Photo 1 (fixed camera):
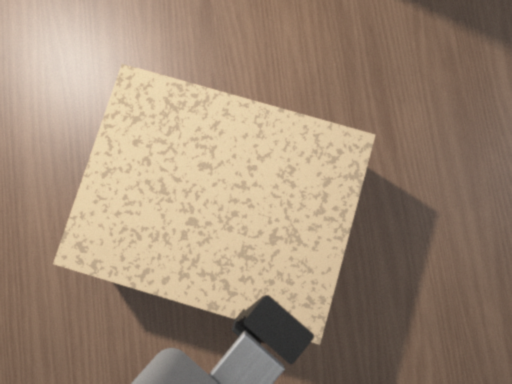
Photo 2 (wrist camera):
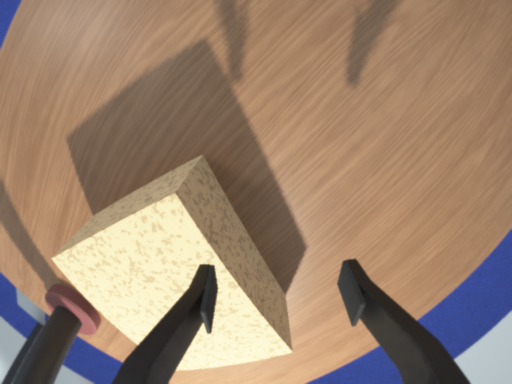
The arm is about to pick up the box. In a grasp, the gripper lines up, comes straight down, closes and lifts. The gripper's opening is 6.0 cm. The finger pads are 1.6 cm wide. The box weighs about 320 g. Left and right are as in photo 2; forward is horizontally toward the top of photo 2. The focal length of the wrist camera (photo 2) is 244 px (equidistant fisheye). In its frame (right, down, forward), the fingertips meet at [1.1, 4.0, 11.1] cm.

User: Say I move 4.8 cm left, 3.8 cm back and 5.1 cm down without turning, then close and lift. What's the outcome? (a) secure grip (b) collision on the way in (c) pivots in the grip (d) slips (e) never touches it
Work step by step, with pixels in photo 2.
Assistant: Open fingertips: [169, 262] and [246, 264]
Their height above the table: 2.8 cm
Way in: a finger hits the box at [246, 309].
Answer: b

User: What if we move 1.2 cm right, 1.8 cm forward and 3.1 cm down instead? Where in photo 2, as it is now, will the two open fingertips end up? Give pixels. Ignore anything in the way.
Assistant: [243, 212] and [349, 210]

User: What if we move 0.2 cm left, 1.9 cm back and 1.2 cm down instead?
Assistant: [219, 285] and [324, 282]

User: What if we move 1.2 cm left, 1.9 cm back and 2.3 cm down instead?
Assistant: [204, 272] and [303, 270]

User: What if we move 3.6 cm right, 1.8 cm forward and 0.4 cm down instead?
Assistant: [293, 240] and [406, 232]

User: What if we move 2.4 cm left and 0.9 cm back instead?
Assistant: [173, 285] and [290, 287]

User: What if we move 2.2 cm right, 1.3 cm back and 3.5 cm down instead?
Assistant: [261, 252] and [352, 248]
